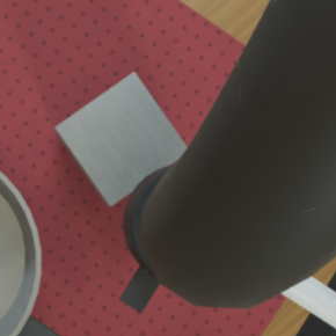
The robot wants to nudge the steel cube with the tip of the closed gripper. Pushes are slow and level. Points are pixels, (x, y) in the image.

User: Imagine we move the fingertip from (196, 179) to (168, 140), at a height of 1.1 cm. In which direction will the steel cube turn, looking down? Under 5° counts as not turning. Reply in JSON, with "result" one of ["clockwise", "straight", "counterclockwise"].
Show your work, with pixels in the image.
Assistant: In the image, it goes mostly up.
The center of mass is at (119, 141).
The push's line passes right of the center of mass.
Pushing up, right of the center of mass, turns it counterclockwise.
Answer: {"result": "counterclockwise"}
